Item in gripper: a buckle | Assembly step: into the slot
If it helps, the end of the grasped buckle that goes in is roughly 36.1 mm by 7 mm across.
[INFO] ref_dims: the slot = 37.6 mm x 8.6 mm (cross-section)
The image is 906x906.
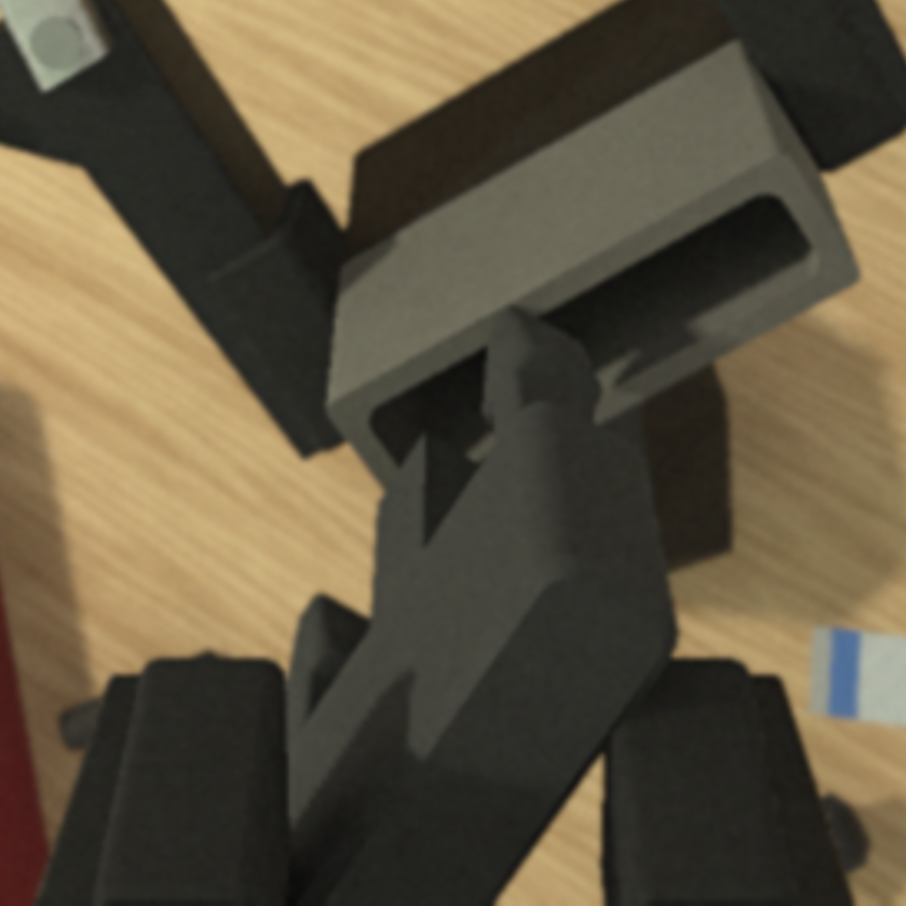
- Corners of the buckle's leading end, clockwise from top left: (510, 302), (586, 346), (369, 664), (294, 623)
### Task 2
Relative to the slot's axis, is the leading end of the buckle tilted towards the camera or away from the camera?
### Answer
Away
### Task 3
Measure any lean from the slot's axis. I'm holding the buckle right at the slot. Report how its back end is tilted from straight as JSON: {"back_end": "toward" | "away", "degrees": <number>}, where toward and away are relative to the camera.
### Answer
{"back_end": "toward", "degrees": 5}
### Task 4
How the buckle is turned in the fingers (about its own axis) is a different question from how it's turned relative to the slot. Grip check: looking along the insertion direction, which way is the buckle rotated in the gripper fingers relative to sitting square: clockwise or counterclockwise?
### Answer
Clockwise
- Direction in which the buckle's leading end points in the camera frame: [-0.01, -0.21, 0.98]
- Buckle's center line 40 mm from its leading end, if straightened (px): (435, 857)
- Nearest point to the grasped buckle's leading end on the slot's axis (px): (592, 354)
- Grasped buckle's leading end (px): (438, 487)
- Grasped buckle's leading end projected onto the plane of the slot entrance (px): (438, 475)
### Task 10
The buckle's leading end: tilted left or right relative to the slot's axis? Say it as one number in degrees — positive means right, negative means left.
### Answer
-1
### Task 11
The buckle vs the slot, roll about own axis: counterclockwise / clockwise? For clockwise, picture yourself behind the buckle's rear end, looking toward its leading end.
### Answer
Counterclockwise
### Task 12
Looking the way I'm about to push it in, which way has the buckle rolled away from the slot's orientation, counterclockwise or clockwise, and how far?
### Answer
Counterclockwise, 26°.
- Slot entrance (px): (591, 343)
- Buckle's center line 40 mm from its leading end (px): (439, 805)
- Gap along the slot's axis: 1.6 mm
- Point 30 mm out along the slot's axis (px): (621, 576)
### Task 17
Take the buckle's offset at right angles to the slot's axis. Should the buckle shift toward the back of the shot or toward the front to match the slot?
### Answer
Toward the front
